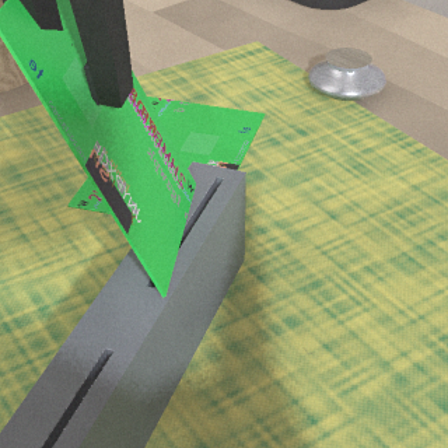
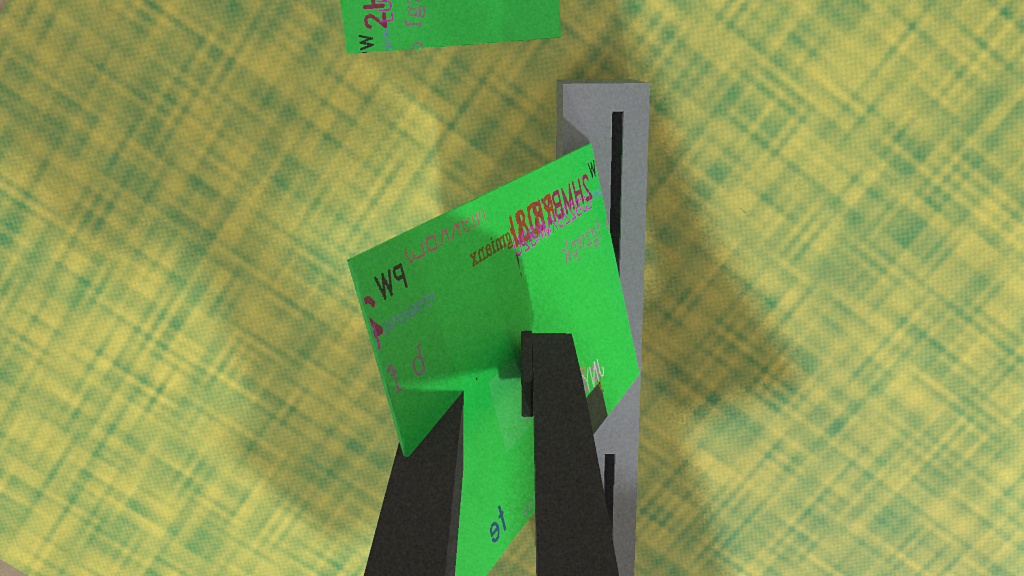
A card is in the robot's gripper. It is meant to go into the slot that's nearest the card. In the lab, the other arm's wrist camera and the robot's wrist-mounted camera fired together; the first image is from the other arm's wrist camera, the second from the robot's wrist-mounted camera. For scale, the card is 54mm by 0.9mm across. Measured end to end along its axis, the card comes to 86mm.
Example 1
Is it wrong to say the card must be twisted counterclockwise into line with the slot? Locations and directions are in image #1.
Yes
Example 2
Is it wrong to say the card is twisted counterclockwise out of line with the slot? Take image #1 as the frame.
No
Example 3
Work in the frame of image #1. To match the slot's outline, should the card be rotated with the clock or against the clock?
with
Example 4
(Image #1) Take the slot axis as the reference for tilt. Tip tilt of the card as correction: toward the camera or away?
As correction, the tip should be tilted 6° away from the camera.
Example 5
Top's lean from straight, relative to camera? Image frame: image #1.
6° away from the camera.
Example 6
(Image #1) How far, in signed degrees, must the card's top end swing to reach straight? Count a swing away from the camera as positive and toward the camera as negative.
-6°
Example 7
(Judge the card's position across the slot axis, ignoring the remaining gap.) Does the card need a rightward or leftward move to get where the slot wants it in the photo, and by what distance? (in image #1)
Rightward, 2 mm
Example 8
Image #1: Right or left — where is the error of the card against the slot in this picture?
Left
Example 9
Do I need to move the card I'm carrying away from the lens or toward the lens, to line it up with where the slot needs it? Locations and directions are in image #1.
I need to move it away from the lens.
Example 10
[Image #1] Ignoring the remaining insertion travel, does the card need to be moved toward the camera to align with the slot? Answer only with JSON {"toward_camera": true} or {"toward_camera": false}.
{"toward_camera": false}
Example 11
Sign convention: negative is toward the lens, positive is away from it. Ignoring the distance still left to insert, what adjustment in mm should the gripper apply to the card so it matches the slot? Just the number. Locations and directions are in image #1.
5
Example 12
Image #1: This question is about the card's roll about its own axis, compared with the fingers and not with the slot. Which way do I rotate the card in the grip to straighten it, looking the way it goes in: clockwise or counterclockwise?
clockwise
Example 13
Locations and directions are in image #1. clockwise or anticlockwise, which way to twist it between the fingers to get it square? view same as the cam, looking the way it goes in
clockwise
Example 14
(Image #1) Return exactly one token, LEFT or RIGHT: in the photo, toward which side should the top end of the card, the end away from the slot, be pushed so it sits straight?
RIGHT
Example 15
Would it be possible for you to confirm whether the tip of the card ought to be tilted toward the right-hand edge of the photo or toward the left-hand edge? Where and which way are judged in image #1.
It ought to be tilted toward the left-hand edge.
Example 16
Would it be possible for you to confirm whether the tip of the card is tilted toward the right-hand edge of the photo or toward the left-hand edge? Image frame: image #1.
It is tilted toward the right-hand edge.
